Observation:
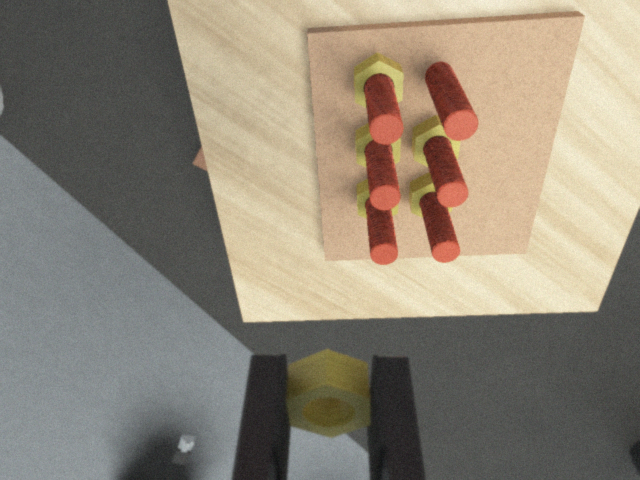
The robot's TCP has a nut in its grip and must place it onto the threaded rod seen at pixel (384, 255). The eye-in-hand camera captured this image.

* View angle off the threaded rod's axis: 41°
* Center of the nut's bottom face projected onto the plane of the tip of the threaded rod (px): x=330, y=192

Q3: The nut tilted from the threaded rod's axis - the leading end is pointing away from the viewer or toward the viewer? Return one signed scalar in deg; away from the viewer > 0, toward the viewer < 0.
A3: 0
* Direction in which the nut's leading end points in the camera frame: [0.02, -0.63, 0.78]
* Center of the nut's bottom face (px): x=329, y=376

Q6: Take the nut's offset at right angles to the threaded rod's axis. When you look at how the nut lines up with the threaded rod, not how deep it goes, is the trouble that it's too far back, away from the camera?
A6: No

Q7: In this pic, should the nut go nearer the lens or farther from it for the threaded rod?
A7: Farther
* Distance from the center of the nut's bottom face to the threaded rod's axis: 31.9 mm
